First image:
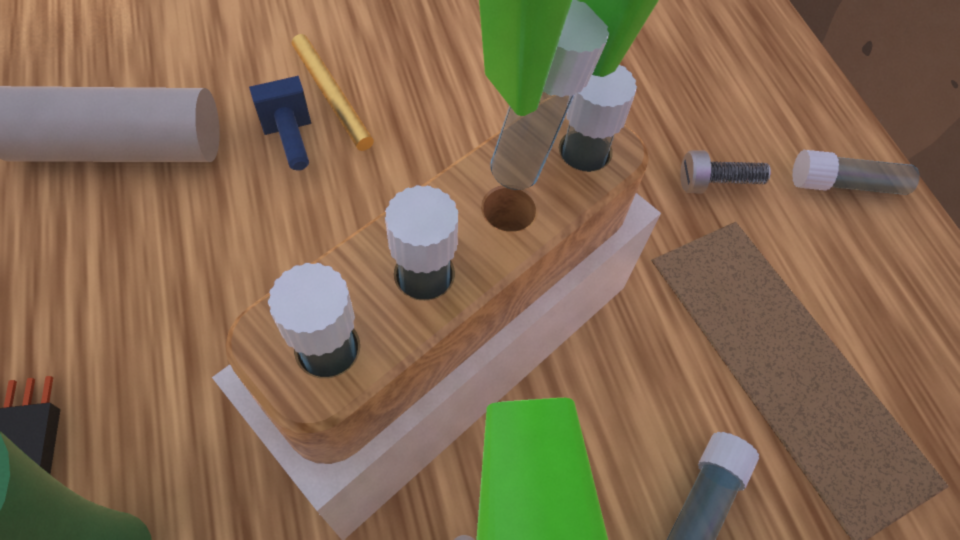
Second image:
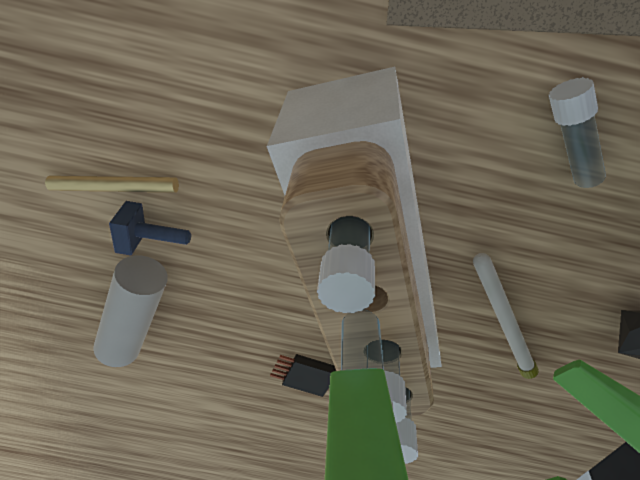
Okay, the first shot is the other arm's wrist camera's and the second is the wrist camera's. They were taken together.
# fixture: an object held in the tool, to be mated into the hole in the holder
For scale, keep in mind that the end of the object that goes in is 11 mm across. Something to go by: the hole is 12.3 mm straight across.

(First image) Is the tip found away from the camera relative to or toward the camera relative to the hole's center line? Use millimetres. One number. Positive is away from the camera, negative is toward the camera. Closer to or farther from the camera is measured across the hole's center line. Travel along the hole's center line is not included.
+2.4

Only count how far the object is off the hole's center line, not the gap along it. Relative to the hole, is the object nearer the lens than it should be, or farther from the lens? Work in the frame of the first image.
Farther

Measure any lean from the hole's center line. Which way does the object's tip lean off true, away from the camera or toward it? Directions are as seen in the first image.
Toward

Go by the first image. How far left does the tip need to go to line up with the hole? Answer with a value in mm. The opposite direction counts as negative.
-0.4

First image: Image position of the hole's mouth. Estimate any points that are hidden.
(509, 208)

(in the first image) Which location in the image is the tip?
(513, 171)

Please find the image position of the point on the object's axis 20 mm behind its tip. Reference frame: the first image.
(538, 107)

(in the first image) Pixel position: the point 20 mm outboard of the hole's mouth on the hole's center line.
(518, 152)

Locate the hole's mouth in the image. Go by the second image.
(368, 299)

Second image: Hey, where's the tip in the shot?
(360, 322)

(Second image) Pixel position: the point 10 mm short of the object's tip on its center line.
(361, 346)

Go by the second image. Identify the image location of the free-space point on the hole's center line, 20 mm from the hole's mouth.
(367, 352)

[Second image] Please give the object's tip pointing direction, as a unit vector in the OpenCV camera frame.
[0.05, -0.51, 0.86]

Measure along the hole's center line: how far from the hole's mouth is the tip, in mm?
10.4 mm

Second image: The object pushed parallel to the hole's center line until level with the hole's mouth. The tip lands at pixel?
(361, 296)

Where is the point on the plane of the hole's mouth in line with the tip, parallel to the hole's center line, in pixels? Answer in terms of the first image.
(509, 199)

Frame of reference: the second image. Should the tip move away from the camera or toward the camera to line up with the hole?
away

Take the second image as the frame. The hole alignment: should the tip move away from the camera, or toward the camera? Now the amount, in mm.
1.3 mm away
